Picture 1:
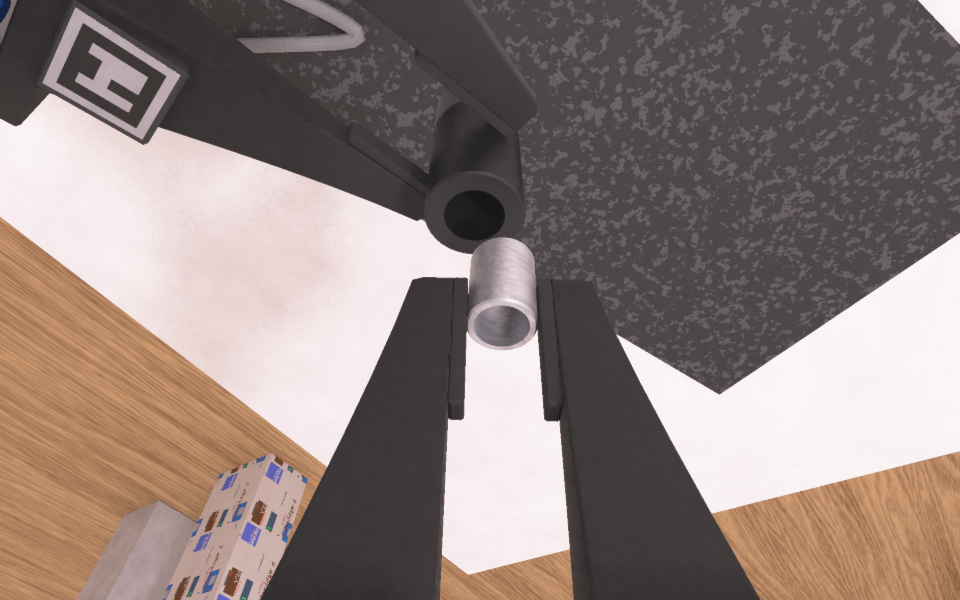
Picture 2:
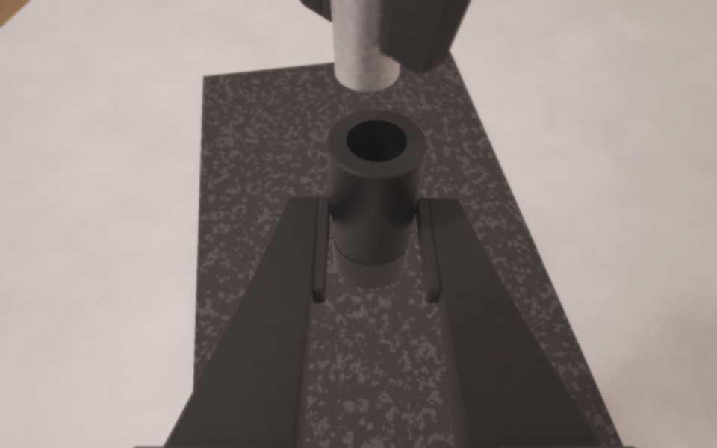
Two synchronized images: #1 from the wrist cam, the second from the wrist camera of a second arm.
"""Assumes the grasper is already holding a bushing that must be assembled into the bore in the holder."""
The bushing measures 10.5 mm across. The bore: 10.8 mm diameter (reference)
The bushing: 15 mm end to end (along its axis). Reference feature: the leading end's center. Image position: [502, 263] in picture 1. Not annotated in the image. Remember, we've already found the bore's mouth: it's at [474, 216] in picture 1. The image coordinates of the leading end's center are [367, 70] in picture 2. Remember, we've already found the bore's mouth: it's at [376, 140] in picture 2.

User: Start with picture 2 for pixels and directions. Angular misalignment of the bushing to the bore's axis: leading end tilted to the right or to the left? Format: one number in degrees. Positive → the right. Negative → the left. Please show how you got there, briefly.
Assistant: Leading end at [367, 70]
10 mm back along its center line: [367, 11]
If it were straight, that would be at [368, 9]
The difference has a component of 0.8 px to the left
At about 6.89 px/mm, that's 0.8 / 6.89 = 0.1 mm
Its rear end leans asin(0.1 / 10) = 1° that way, so its leading end points to the right
Final answer: 1
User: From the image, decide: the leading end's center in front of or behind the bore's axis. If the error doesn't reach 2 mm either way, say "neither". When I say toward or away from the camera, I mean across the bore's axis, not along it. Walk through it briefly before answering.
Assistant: Picture 2: leading end at [367, 70], bore at [376, 140]
Picture 1: leading end at [502, 263], bore at [474, 216]
Let g be the gap along the axis, d the offset away from picture 2's camera, and s the offset to the right in picture 2
s ≈ -2.2 mm
In picture 2 it looks 11.1 mm out along the axis: 0.74 g + 0.67 d + 0.01 s = 11.1
In picture 1 it looks 4.8 mm across the axis (right is positive): 0.71 d - 0.7 s = 4.8
Solving: g = 10.9 mm, d = 4.6 mm
Final answer: behind
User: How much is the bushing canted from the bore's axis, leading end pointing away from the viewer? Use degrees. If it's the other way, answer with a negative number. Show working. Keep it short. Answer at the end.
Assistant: If it were straight, the bushing would be seen about 56° from end-on
It's seen about 53° from end-on
Its rear end leans 56 - 53 = 3° toward the viewer, so its leading end points away from the viewer
Final answer: 3
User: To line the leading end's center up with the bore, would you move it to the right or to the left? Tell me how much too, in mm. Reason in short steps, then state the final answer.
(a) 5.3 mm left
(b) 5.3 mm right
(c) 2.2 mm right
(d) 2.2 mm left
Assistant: Leading end at [367, 70], bore at [376, 140]
Gap along the axis ≈ 10.8 mm
Pushed straight in, it lands at [365, 122]
Its miss has a component of 12.0 px to the left
Scale that way ≈ 5.56 px/mm
Offset = 12.0 / 5.56 = 2.2 mm
Final answer: c
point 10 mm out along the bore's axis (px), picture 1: [473, 251]
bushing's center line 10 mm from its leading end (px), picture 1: [502, 303]
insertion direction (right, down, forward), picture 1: [0.01, -0.69, 0.73]
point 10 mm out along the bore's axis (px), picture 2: [379, 92]
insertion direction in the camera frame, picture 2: [-0.01, 0.60, 0.80]
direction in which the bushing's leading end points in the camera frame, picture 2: [0.00, 0.56, 0.83]
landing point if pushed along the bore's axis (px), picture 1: [501, 224]
